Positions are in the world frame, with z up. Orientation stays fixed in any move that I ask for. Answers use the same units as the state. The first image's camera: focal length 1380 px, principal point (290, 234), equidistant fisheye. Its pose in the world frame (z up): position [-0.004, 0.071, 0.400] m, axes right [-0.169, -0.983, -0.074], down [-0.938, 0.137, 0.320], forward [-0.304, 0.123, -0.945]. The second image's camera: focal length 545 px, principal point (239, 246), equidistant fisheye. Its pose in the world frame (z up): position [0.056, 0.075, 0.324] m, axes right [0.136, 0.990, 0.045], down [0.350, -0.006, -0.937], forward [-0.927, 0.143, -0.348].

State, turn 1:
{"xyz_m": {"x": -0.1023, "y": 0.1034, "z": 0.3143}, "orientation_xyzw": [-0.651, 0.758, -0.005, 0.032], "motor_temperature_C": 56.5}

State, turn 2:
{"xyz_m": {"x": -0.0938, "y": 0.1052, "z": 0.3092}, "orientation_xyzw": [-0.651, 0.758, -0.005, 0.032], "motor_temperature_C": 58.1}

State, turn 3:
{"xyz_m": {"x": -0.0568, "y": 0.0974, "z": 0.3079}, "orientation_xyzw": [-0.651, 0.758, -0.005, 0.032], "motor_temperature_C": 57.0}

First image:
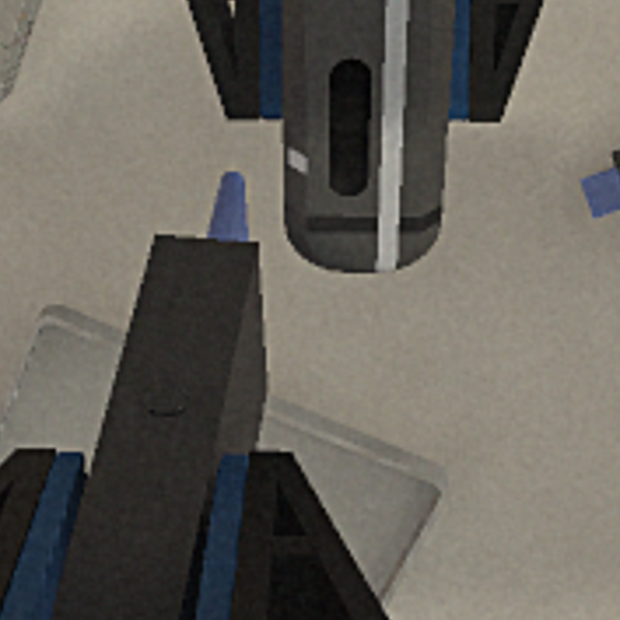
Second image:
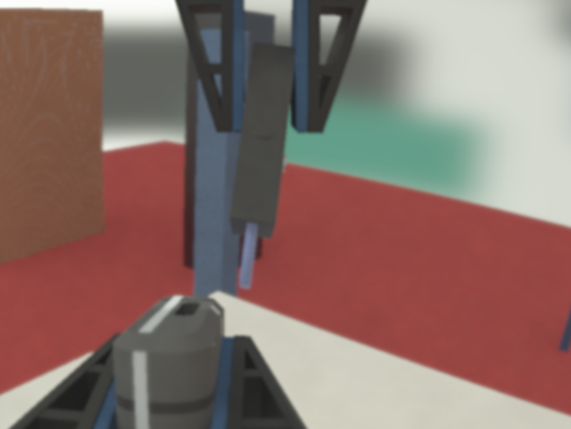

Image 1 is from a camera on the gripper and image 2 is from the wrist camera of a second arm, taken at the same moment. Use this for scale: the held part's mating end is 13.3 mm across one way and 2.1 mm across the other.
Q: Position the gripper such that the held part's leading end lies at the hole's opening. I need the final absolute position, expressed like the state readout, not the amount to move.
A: {"x": -0.0502, "y": 0.0858, "z": 0.3065}
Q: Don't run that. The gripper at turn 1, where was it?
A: {"x": -0.1023, "y": 0.1034, "z": 0.3143}
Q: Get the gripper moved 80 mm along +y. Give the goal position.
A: {"x": -0.0568, "y": 0.1774, "z": 0.3079}
